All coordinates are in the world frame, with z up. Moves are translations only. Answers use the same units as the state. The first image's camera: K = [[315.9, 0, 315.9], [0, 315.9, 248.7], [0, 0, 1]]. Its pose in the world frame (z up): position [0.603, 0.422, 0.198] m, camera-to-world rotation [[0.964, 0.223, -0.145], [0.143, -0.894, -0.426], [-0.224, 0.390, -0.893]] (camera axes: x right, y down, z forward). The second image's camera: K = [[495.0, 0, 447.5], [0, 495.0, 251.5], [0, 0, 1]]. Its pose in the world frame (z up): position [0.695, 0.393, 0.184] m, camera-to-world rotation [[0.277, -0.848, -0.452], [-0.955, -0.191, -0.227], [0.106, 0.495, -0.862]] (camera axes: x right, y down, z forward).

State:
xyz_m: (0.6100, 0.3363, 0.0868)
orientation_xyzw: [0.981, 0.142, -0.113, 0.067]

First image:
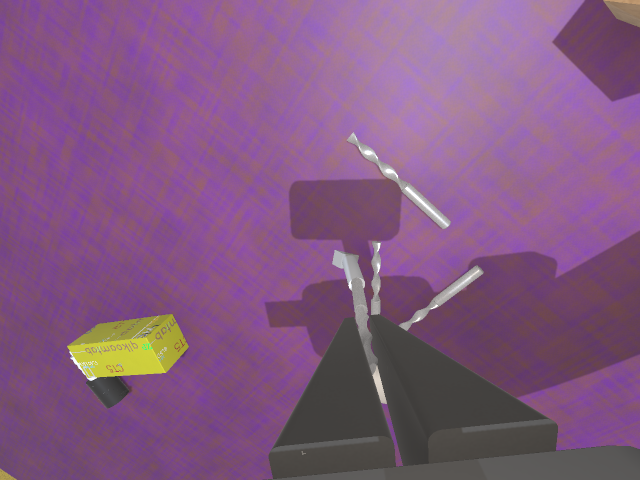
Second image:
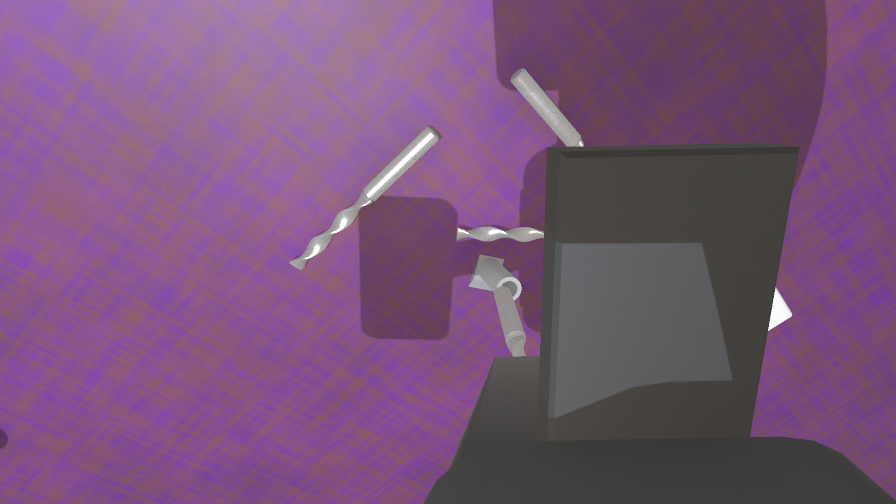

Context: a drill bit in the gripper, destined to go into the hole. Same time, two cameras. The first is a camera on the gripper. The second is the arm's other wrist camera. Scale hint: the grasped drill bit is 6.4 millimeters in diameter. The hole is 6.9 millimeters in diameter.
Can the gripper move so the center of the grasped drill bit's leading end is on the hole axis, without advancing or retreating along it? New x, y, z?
(0.6113, 0.3333, 0.0864)
